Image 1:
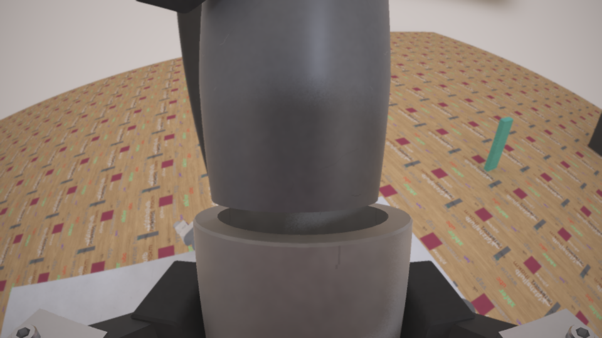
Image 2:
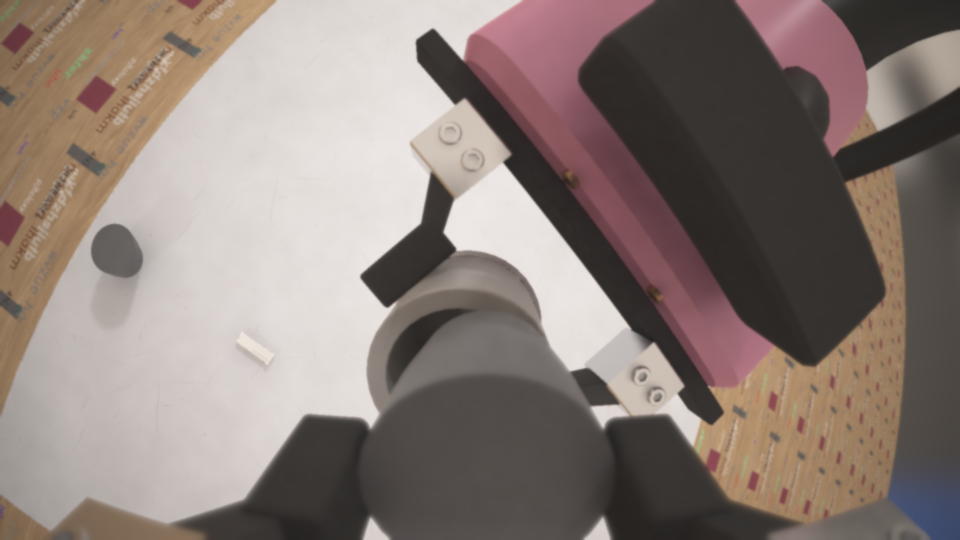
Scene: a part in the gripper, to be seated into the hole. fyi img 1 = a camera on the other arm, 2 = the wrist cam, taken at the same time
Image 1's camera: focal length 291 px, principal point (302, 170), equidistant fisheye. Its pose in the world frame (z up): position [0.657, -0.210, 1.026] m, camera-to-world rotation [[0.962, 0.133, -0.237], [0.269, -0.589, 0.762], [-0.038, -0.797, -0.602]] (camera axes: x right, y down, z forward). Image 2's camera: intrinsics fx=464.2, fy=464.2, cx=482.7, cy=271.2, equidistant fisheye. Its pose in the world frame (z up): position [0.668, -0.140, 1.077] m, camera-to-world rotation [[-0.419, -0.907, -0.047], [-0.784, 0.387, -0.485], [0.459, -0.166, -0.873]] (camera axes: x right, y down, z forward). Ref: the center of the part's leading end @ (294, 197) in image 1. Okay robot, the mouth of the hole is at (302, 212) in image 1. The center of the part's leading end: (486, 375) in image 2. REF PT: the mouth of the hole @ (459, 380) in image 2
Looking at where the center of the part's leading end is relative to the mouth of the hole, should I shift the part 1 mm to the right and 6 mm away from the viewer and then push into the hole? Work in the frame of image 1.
Yes. It's already straight, so go ahead.
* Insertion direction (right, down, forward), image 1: [0.00, 1.00, 0.04]
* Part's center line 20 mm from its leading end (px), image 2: (486, 424)
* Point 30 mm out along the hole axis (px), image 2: (449, 460)
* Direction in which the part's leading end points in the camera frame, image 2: [0.01, -0.19, 0.98]
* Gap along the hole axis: 4 mm
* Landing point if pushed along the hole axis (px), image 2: (486, 368)
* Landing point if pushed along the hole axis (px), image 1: (294, 219)
